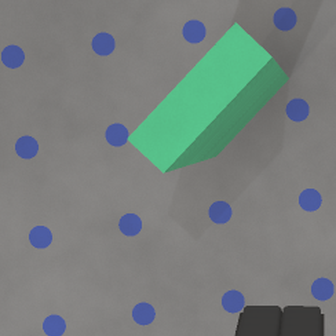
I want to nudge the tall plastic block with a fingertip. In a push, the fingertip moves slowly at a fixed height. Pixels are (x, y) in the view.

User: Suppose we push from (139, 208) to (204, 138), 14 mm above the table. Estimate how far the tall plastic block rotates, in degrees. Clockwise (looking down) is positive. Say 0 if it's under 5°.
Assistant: 0
